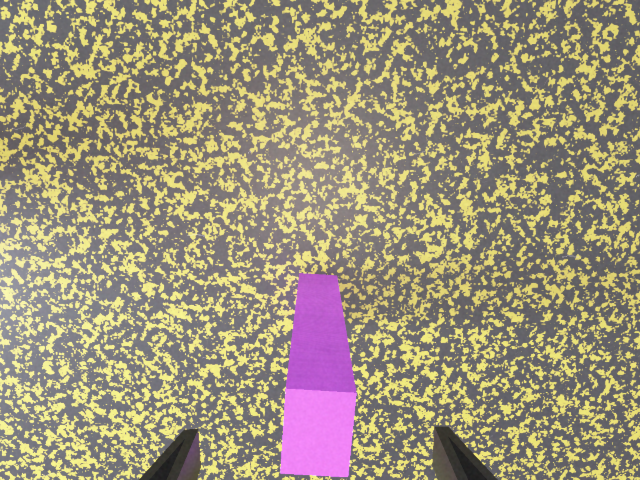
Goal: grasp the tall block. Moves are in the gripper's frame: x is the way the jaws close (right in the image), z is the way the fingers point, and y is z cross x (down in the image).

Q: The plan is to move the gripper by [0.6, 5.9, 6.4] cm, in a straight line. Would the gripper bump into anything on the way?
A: No

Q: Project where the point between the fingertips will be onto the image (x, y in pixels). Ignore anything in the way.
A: [330, 464]
